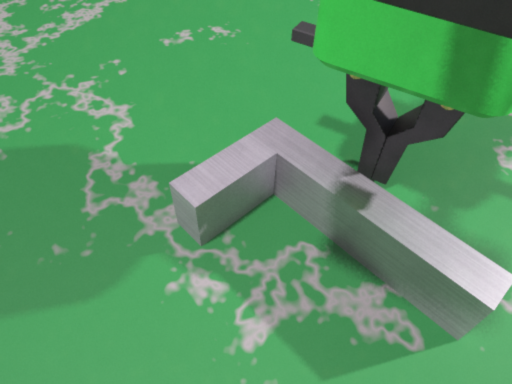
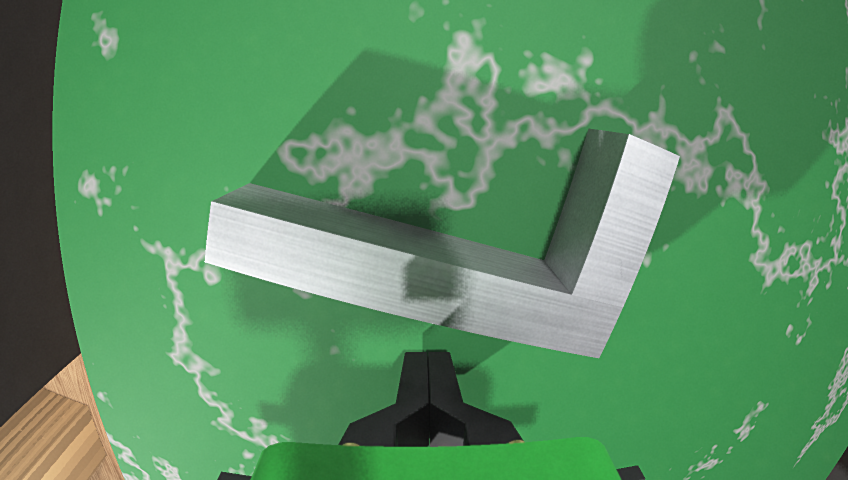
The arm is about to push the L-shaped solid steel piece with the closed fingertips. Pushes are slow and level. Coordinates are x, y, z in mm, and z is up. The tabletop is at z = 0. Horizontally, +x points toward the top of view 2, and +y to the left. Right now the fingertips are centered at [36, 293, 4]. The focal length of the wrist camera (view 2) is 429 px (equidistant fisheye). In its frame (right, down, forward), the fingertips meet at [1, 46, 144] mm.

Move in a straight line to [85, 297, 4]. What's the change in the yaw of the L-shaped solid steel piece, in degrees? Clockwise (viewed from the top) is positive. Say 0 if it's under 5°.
19
